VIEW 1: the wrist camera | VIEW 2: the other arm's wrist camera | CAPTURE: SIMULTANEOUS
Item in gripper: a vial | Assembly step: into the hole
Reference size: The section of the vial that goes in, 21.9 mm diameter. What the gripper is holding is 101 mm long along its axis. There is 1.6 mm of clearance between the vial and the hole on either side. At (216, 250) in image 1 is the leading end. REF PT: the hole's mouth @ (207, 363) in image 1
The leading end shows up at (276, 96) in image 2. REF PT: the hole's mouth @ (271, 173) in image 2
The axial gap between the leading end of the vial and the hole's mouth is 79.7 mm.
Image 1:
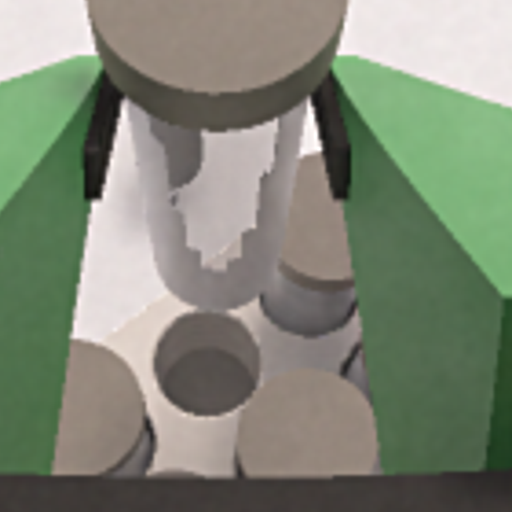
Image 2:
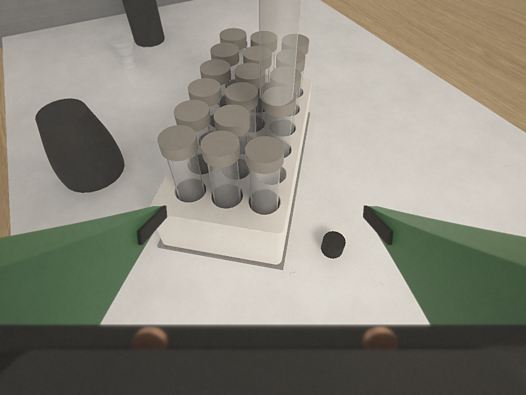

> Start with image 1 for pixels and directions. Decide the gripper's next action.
Move the vial 2.2 mm left and 5.2 mm down in the image. Then push it straight in.
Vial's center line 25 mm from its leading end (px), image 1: (216, 206)
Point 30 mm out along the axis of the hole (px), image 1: (206, 338)
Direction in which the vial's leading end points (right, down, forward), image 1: [0.00, 0.45, 0.89]
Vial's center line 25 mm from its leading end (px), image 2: (277, 61)
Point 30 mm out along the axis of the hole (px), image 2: (272, 147)
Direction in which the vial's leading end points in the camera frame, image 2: [0.00, 0.64, 0.77]
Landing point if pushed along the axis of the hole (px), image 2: (273, 178)
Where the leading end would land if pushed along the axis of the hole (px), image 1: (216, 341)
